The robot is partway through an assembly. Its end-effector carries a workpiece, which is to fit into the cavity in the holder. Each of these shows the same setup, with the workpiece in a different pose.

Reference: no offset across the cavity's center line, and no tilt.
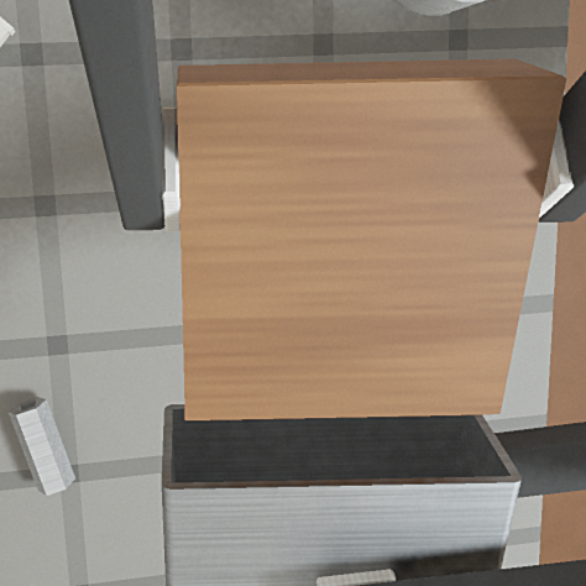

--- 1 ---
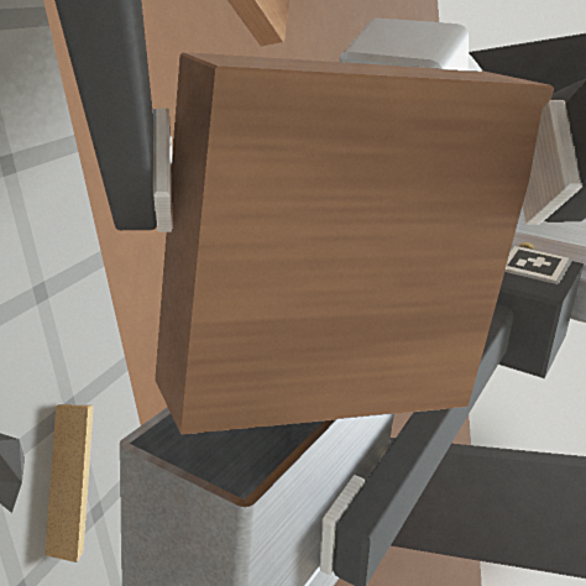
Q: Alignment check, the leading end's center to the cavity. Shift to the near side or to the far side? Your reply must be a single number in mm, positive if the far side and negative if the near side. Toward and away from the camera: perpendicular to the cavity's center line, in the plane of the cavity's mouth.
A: 3.6
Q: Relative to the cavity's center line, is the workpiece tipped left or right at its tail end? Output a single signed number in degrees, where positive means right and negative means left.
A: 3
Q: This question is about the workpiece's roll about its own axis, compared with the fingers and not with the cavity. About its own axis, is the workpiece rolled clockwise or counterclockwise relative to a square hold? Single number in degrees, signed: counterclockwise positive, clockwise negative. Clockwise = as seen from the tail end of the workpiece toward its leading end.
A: 16
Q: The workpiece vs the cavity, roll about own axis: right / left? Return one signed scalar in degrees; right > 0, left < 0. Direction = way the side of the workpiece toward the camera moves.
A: -37
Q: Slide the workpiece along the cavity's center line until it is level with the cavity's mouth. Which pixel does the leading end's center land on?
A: (310, 404)

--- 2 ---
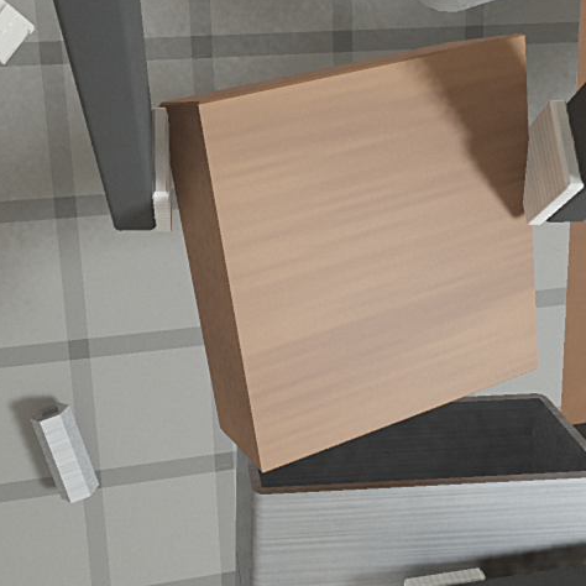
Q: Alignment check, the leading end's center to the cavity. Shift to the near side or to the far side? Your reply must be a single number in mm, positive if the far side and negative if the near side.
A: 5.8
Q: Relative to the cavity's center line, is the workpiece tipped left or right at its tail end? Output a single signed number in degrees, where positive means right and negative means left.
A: -11
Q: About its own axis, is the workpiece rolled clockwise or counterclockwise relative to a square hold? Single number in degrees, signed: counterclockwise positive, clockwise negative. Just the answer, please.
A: 20
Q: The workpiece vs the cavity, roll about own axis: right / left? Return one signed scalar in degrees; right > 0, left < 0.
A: 18
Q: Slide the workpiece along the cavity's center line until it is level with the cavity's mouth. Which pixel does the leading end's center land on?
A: (373, 450)

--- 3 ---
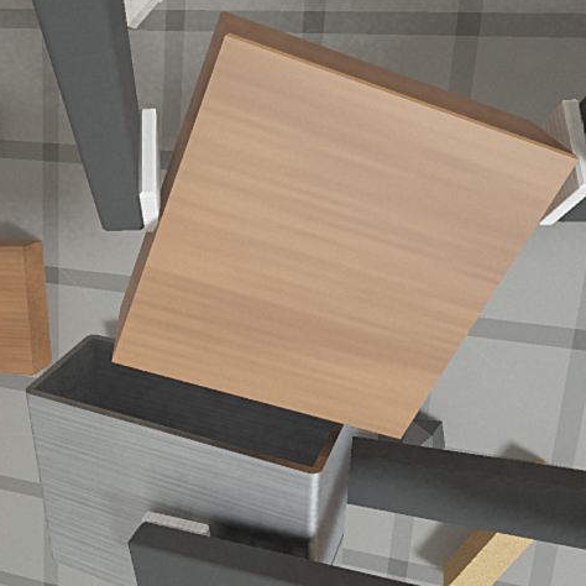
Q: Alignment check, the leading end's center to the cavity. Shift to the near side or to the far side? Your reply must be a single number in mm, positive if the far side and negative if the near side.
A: 8.2
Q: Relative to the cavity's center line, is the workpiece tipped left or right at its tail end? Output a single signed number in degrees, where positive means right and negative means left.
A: 20
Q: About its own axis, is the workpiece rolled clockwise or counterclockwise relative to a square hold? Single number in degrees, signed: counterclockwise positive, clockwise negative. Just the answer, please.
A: -1
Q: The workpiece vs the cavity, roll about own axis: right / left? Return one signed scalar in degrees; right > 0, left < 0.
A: 26
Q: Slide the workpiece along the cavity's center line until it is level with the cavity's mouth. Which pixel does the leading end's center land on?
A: (256, 417)
